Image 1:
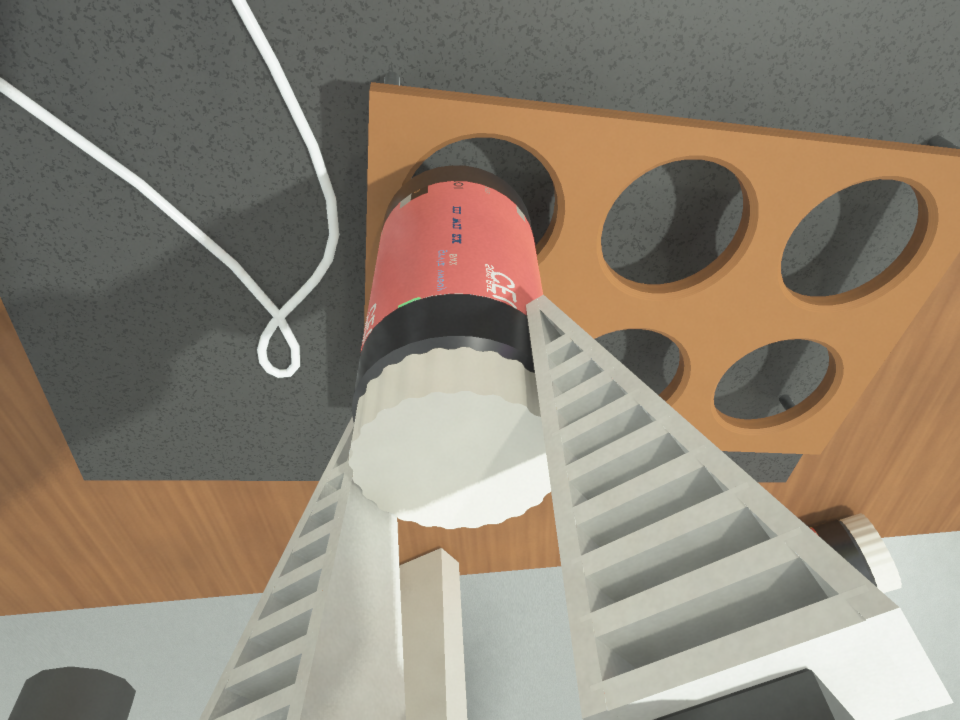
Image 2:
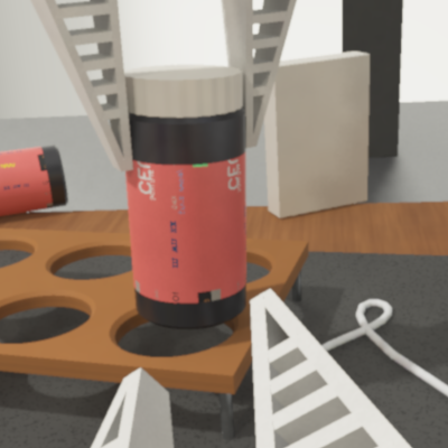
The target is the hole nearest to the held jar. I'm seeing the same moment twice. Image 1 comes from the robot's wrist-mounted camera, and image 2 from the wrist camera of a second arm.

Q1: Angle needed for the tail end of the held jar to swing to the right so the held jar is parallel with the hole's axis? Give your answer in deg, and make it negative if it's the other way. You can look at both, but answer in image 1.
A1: 2.9

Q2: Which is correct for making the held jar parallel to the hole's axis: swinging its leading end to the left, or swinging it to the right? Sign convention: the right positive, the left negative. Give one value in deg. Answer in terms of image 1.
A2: -2.9
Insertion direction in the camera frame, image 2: [0.06, 0.88, 0.47]
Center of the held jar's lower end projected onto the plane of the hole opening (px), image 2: x=193, y=325
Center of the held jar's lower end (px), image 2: x=191, y=307
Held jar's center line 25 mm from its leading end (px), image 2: x=189, y=249
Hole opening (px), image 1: x=481, y=217
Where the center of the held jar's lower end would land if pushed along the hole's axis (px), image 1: x=456, y=219
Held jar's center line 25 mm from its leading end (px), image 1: x=457, y=278

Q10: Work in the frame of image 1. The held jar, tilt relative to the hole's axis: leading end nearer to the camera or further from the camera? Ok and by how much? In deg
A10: 1.5 deg nearer
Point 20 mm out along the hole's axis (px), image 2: x=169, y=281
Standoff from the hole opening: 8 mm
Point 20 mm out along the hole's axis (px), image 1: x=486, y=249
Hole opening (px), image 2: x=174, y=325
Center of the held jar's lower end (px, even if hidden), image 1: x=457, y=232

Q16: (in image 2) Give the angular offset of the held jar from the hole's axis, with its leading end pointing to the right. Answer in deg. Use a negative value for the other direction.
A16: -3.1

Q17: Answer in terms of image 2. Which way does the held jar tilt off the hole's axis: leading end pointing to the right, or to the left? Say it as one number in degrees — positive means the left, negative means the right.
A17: 3.1
